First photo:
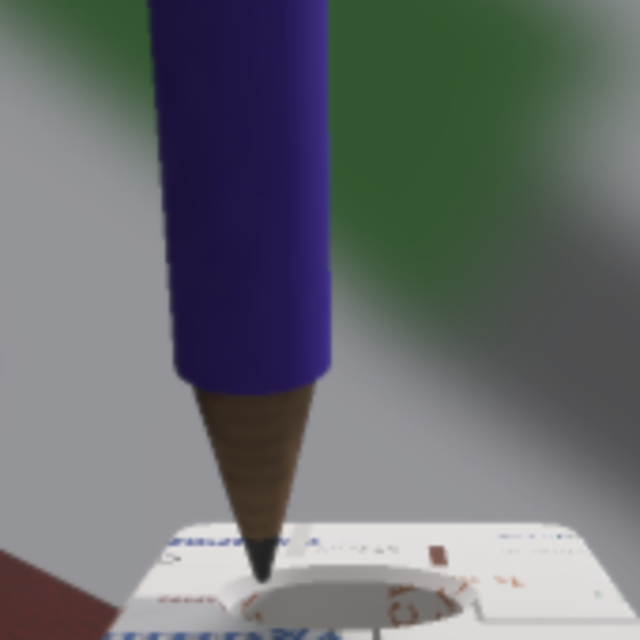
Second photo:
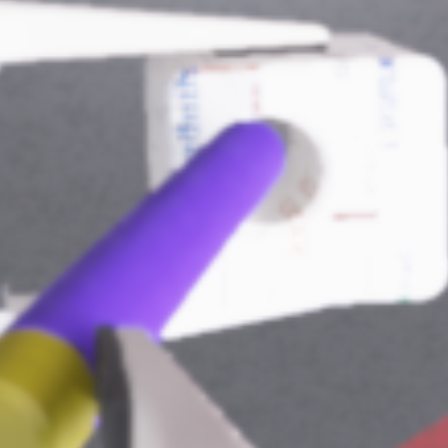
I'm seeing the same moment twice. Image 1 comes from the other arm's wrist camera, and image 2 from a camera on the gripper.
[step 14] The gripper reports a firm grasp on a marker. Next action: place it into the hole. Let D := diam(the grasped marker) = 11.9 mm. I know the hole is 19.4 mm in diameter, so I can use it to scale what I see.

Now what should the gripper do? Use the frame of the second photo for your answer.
Tilt the marker's back end 18° to the right, pivoting on its leading end. Shift the marker 7 mm toward the bottom of the picture. Then slide it straight in.
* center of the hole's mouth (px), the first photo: [346, 594]
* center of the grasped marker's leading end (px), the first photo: [262, 579]
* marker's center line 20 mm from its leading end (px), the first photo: [252, 353]
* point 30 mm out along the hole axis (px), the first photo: [345, 225]
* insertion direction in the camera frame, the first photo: [0.00, 0.98, 0.17]
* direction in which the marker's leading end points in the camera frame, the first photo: [0.00, 0.88, 0.48]
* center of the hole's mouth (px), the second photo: [268, 172]
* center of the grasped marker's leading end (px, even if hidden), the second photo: [265, 134]
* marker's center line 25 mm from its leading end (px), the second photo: [240, 162]
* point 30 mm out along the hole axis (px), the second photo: [302, 211]
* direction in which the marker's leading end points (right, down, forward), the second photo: [0.32, -0.12, 0.94]
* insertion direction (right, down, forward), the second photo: [0.00, -0.11, 0.99]
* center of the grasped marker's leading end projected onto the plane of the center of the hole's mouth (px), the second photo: [264, 133]
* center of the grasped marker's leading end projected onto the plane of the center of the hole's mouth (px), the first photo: [262, 595]

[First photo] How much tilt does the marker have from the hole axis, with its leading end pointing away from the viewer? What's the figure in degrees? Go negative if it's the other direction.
+18

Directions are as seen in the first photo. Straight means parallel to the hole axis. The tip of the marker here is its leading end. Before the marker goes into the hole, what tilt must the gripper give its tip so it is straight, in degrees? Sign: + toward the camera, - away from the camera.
+18°

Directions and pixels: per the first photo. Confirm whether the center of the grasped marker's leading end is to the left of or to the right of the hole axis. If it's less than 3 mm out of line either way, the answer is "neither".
left
